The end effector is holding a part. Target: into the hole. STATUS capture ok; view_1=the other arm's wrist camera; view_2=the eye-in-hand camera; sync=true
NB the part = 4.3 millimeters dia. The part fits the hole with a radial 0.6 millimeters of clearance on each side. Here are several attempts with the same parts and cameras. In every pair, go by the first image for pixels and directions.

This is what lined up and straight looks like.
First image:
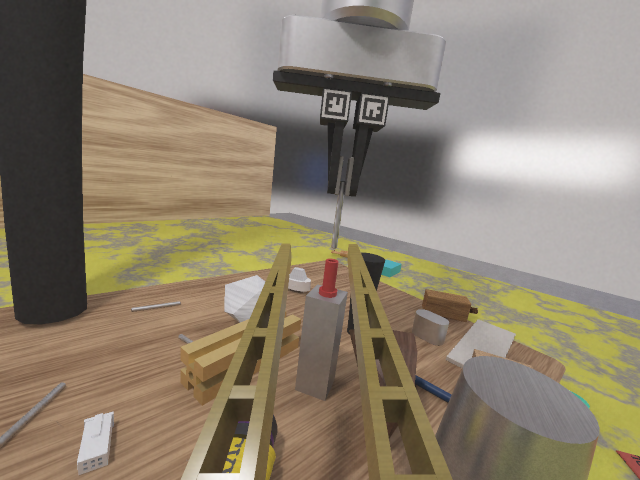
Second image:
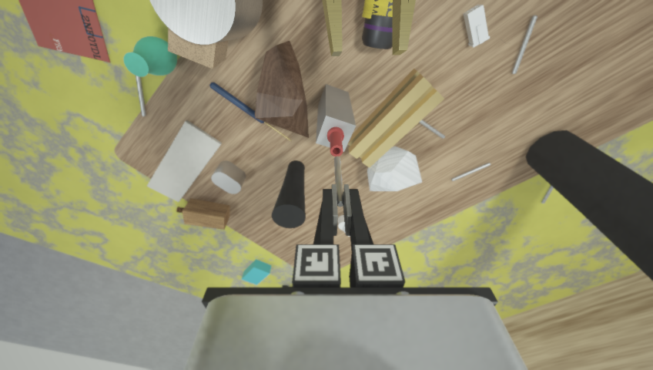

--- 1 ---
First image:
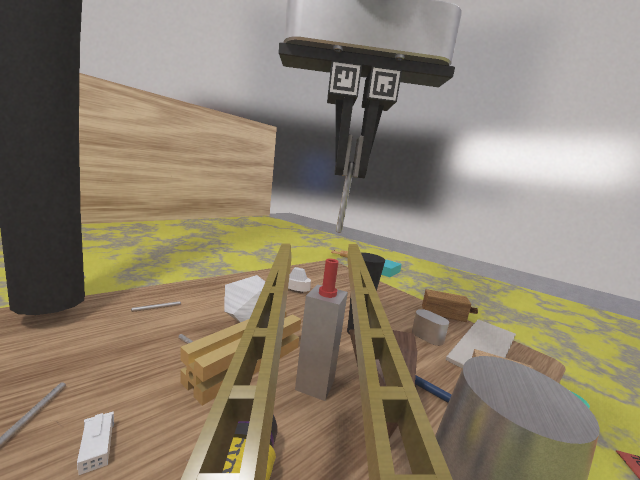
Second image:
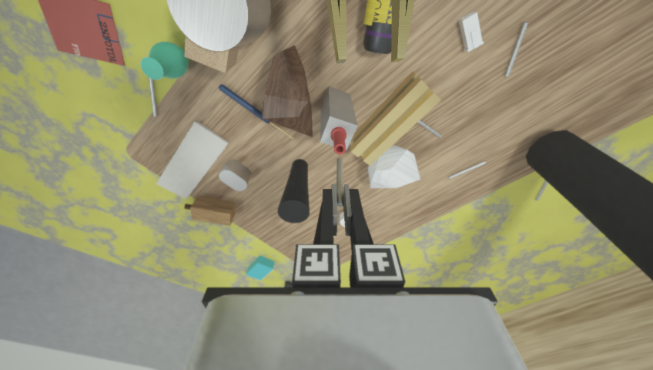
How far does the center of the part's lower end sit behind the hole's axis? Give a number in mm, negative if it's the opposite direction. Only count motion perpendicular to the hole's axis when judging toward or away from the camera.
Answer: -4.6
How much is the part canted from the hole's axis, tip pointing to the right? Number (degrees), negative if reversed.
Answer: -3
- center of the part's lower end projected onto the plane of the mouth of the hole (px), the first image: x=334, y=262

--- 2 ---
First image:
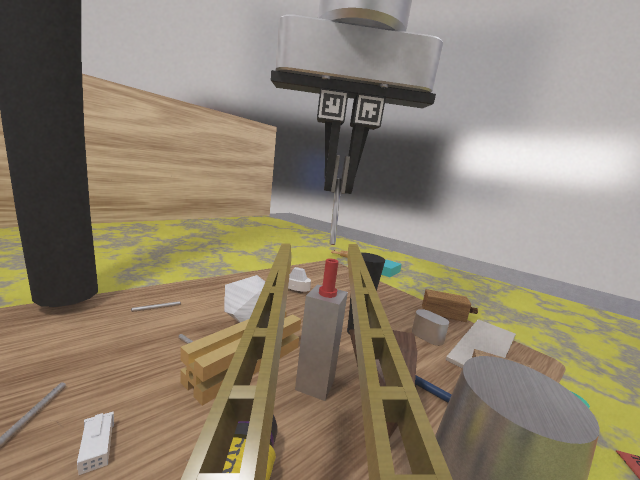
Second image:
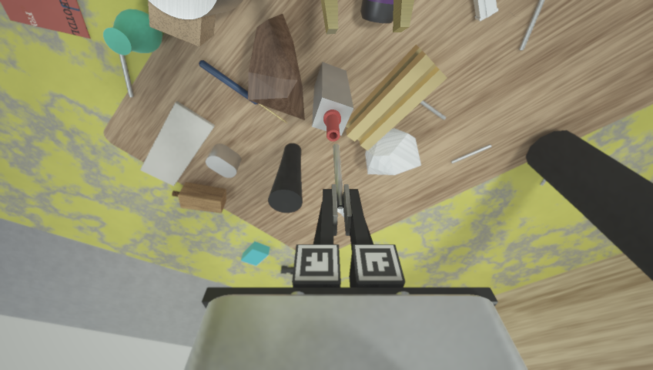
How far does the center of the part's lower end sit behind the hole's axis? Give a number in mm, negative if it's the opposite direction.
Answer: -0.1
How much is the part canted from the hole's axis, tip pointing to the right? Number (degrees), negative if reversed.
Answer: 2
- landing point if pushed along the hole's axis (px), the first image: x=330, y=260

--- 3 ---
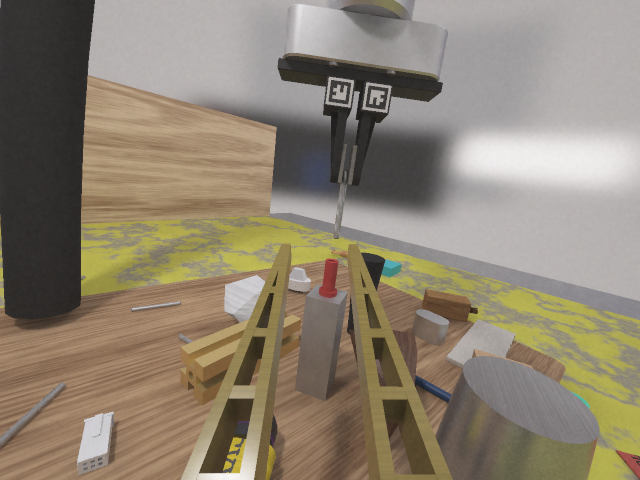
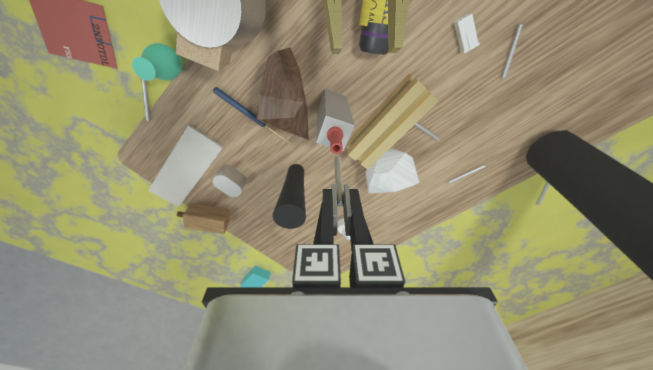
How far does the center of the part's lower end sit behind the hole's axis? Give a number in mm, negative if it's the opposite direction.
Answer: -1.1
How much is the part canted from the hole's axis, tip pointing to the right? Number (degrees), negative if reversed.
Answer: 0
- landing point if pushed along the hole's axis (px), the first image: x=332, y=260

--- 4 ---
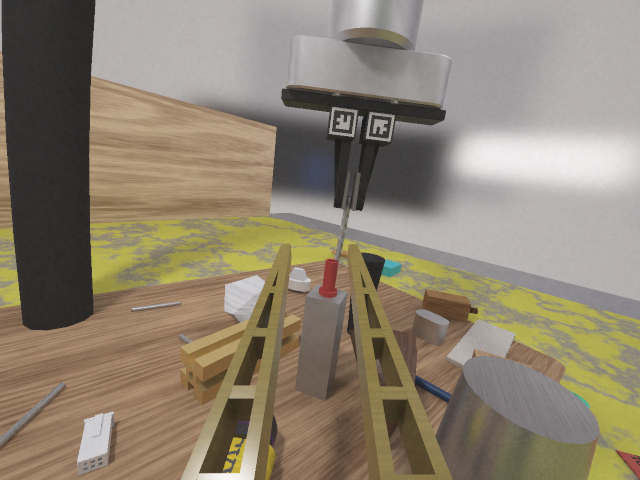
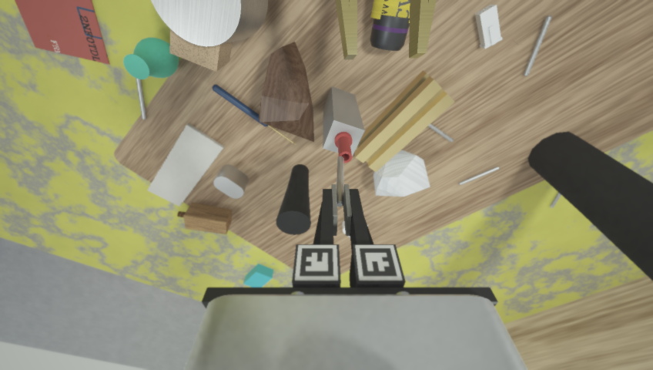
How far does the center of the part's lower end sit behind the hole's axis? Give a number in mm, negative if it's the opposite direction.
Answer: 0.6
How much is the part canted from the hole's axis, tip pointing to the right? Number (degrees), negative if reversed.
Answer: -3
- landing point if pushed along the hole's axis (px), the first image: x=336, y=260
